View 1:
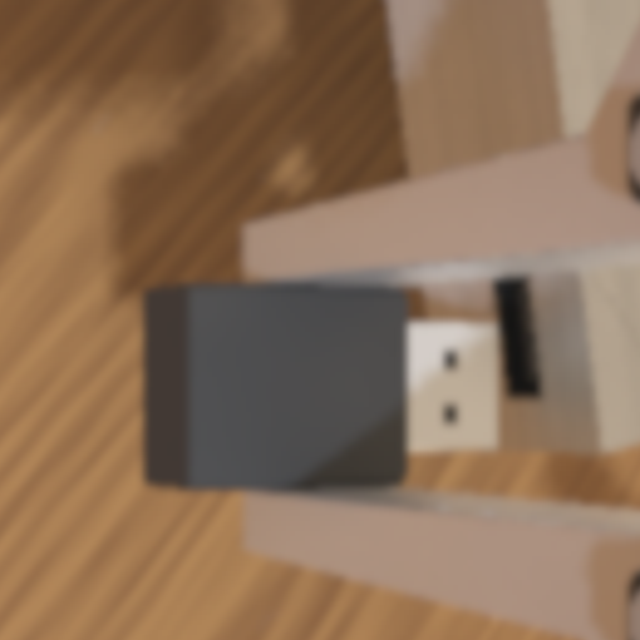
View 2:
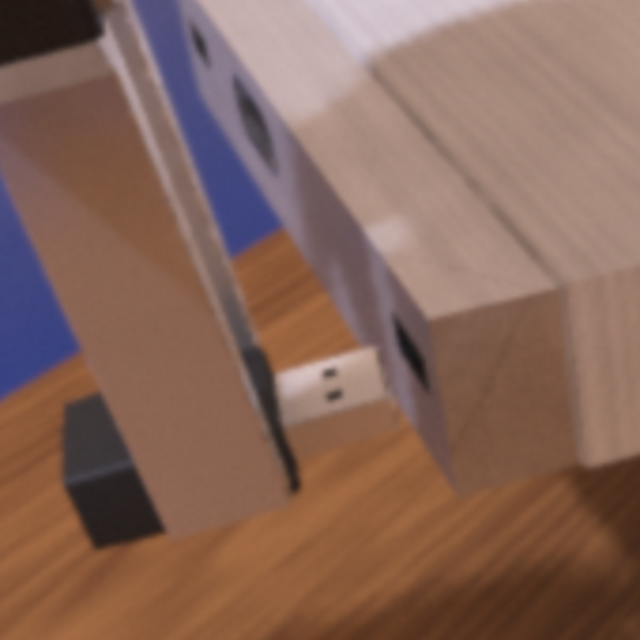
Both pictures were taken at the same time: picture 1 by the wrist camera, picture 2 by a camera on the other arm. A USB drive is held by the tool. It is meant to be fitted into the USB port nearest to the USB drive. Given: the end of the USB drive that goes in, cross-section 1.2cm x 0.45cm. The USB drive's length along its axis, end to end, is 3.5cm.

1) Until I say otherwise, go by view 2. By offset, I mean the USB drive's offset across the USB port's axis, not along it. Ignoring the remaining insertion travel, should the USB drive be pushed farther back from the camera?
Yes.
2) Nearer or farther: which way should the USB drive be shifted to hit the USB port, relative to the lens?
Farther
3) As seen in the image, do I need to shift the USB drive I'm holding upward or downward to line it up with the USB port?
upward
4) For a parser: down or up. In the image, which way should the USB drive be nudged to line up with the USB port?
up
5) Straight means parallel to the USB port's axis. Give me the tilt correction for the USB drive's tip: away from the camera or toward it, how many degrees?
Away from the camera, 12°
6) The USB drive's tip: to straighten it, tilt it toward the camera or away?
Away, by 12°.
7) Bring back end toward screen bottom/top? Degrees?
Toward screen top, 2°
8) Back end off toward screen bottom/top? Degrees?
Toward screen bottom, 2°
